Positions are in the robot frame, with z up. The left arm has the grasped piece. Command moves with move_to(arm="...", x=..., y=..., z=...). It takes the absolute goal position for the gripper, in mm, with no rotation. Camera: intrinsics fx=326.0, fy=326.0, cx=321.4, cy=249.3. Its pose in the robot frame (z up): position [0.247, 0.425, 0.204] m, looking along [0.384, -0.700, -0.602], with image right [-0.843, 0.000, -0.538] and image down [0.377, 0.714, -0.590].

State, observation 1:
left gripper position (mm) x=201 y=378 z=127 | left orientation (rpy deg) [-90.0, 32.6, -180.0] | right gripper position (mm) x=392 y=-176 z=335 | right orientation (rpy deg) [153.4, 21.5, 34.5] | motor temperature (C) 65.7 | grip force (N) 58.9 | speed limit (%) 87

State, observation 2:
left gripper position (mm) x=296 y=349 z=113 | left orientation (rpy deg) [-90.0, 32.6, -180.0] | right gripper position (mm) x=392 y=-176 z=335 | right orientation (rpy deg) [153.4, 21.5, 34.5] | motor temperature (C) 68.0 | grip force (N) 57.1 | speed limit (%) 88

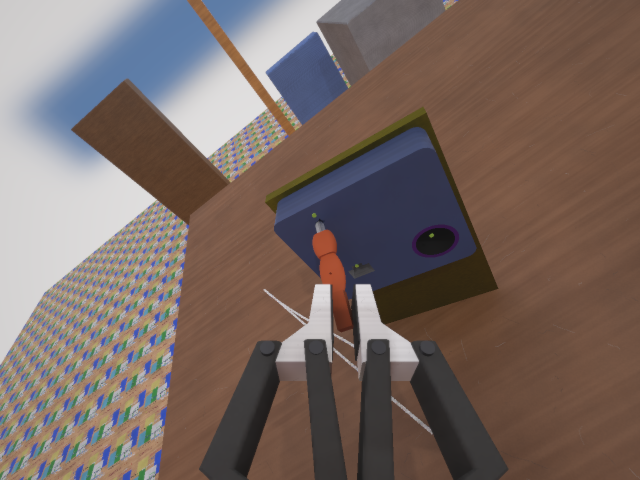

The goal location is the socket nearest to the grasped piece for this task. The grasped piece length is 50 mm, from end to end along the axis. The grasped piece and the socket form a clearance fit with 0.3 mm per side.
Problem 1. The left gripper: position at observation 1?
x=201 y=378 z=127
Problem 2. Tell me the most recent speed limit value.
88%
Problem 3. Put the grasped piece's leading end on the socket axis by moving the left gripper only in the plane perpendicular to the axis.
move_to(arm="left", x=296, y=349, z=111)
